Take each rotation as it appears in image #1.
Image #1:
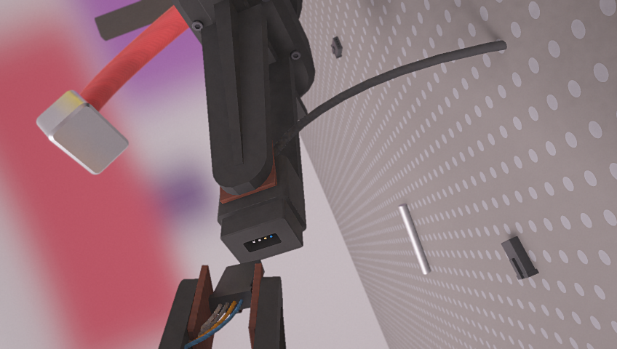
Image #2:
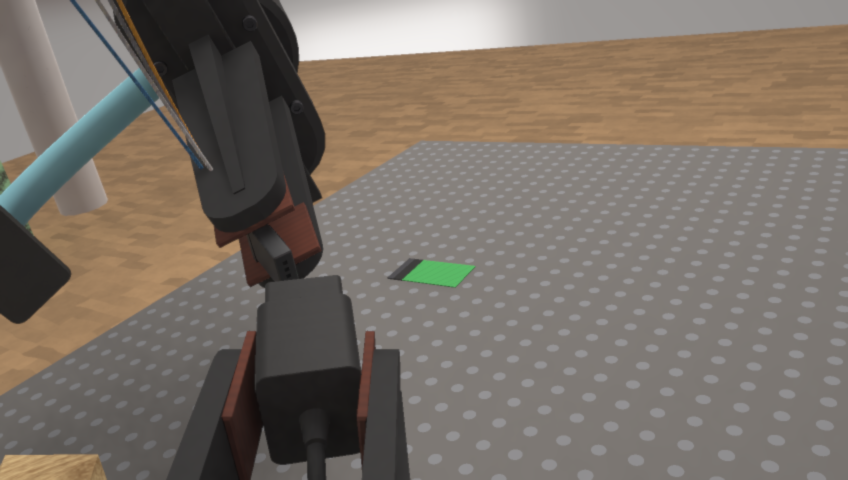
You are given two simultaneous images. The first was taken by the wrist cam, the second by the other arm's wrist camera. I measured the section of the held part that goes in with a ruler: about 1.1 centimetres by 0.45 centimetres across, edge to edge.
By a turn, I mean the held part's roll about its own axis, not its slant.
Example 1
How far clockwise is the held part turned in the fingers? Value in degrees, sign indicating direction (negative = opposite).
-14
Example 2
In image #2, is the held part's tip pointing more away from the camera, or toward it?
toward
